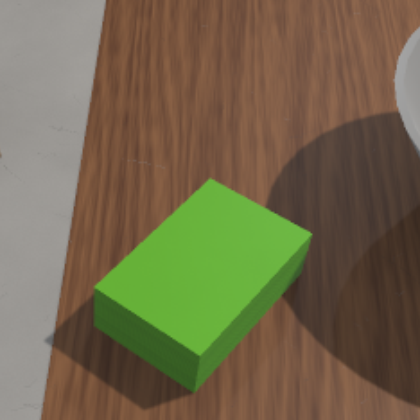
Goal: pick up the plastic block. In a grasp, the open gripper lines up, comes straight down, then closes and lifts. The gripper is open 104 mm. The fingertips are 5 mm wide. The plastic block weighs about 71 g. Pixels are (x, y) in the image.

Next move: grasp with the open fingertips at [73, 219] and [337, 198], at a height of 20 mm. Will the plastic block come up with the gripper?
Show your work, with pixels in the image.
Way in: clear.
The fingers overlap it by 3 mm from their tips.
They meet a corner or a slope.
That's too steep for friction to hold.
Answer: No.
